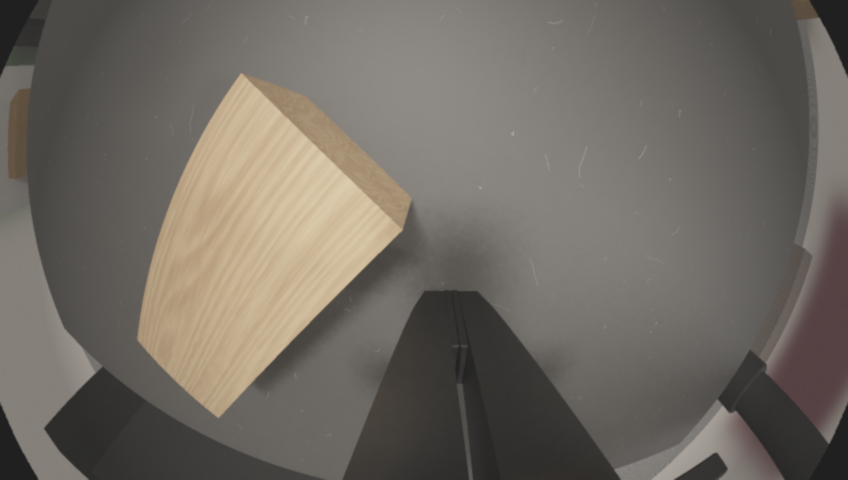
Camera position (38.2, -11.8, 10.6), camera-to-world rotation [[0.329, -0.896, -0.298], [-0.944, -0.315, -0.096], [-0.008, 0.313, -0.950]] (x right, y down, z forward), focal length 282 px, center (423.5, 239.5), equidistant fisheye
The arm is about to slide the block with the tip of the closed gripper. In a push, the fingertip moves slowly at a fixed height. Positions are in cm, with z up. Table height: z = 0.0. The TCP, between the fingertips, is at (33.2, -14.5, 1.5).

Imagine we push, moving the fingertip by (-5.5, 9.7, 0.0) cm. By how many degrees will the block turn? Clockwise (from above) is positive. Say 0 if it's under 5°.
21

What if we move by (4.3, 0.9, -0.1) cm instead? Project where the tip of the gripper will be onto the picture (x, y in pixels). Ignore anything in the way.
(470, 189)
